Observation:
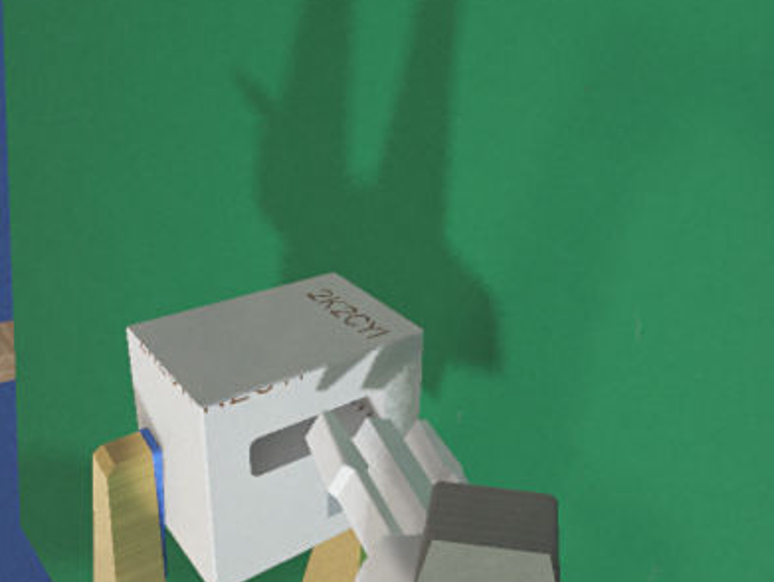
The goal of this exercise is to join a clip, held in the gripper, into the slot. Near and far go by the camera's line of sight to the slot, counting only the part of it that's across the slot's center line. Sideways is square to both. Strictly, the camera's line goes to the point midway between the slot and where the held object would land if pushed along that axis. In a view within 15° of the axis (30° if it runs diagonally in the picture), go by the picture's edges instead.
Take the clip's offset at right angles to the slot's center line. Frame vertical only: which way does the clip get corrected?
Toward the bottom

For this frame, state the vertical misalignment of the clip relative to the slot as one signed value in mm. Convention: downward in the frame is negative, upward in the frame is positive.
+4.7 mm

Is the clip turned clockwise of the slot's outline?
Yes.

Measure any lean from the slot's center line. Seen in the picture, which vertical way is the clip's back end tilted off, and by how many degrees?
Down, 14°

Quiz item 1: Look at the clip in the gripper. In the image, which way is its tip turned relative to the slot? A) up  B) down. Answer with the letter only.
A

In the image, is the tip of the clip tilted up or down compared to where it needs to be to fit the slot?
up
